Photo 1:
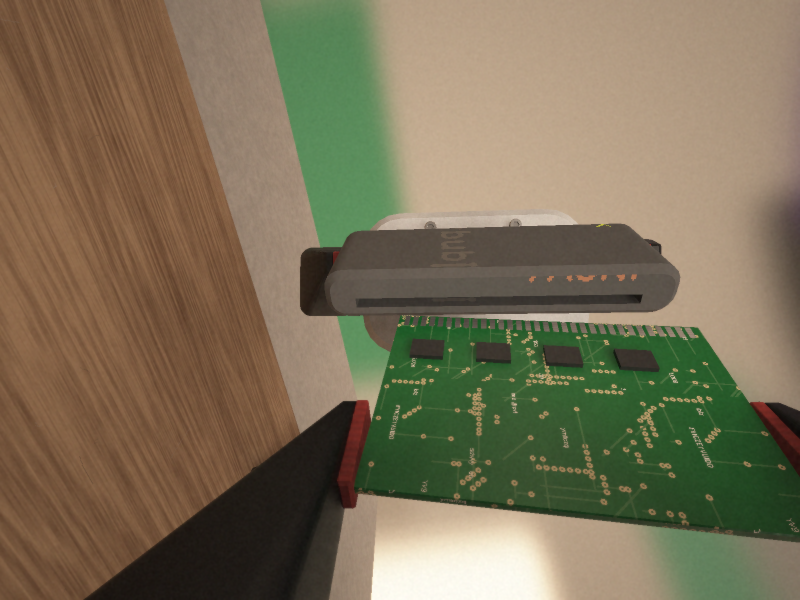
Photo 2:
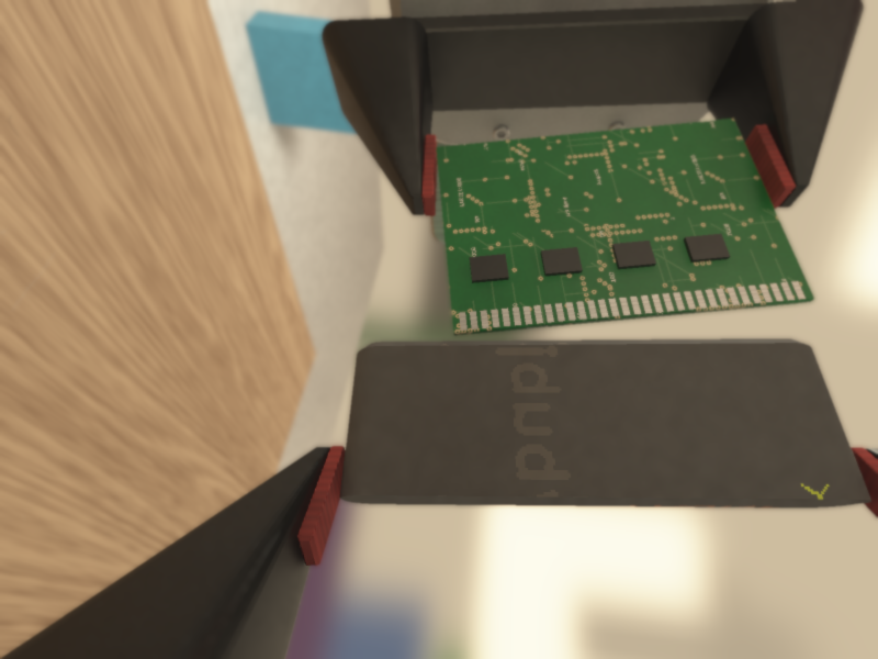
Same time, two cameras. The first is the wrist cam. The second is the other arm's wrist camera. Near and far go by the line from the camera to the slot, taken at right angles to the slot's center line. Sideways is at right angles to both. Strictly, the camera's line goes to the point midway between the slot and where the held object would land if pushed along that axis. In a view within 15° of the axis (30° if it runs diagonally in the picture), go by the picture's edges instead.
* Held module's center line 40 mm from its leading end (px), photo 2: (588, 153)
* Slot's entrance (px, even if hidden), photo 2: (574, 346)
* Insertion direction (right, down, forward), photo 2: [-0.01, 0.89, -0.46]
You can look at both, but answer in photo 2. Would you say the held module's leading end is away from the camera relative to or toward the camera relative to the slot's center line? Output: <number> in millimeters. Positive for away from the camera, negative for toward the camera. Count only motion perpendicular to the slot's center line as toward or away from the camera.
-0.5
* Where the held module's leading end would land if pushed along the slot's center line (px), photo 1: (537, 314)
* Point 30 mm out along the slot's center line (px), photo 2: (558, 222)
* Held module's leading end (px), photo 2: (632, 318)
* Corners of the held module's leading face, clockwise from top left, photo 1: (405, 314), (691, 326), (689, 332), (406, 320)
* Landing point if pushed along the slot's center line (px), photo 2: (636, 337)
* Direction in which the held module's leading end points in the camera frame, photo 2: [0.08, 0.91, -0.40]
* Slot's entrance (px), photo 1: (495, 301)
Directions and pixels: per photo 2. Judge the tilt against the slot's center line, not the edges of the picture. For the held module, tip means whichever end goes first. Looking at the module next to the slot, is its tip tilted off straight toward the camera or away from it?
Its tip is tilted off away from the camera.
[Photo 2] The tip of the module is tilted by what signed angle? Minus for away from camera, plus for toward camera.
-5°
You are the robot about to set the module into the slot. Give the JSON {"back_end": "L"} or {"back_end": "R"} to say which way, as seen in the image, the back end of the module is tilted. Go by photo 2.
{"back_end": "L"}
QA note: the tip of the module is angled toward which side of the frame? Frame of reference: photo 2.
Right
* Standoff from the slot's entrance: 3.9 mm
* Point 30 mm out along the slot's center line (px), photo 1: (515, 387)
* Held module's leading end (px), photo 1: (540, 323)
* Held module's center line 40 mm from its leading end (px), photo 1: (569, 480)
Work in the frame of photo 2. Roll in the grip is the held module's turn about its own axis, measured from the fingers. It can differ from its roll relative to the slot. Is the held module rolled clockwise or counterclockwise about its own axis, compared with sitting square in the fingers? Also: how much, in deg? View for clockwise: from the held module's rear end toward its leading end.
0°
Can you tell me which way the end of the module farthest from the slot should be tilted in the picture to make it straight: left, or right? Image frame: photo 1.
Right
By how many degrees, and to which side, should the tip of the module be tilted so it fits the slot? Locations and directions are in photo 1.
6° to the left
